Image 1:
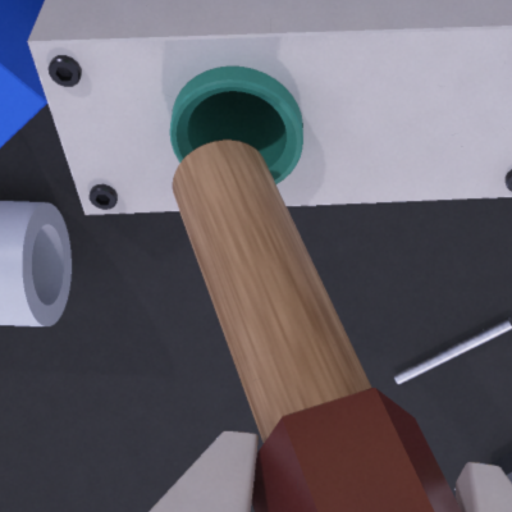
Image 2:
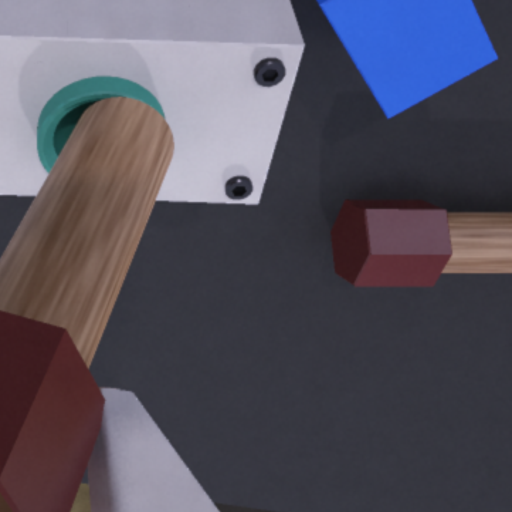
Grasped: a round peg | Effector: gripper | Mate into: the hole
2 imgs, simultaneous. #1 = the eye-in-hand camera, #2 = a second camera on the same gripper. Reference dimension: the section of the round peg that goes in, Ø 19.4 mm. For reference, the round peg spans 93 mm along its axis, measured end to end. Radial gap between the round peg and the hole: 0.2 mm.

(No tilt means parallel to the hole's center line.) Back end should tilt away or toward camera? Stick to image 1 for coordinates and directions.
toward
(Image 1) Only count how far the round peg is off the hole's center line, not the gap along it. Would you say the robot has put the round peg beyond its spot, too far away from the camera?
Yes
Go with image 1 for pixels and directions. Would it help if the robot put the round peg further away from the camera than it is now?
No
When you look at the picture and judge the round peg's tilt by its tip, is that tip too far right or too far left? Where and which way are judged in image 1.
The tip is too far left.
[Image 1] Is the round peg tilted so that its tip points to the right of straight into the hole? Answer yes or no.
no
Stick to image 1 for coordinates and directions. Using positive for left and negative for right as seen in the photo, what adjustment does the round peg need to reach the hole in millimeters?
-3.2 mm
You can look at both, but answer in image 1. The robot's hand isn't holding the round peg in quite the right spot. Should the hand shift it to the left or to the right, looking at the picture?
It should shift it to the right.
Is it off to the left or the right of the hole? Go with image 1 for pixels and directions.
left
